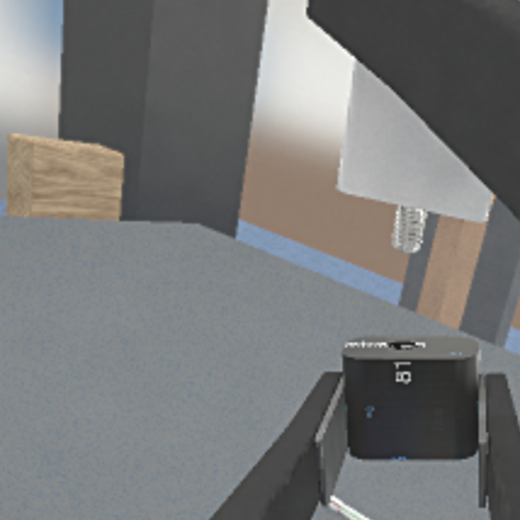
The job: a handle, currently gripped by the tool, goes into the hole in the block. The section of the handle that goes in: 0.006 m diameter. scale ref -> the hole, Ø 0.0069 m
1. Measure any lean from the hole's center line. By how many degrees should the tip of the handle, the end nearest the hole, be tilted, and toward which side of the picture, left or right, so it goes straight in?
10° to the right
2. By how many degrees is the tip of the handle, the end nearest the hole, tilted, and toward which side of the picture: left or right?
10° to the left
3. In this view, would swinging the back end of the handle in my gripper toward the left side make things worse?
No
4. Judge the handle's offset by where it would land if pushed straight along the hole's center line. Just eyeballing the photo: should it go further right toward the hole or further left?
It should go further left.
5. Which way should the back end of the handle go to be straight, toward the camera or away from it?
Away from the camera, by 21°.
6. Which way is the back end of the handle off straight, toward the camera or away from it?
Toward the camera, by 21°.
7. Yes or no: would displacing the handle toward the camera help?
No
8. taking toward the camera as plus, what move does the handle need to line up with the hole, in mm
-7.4 mm
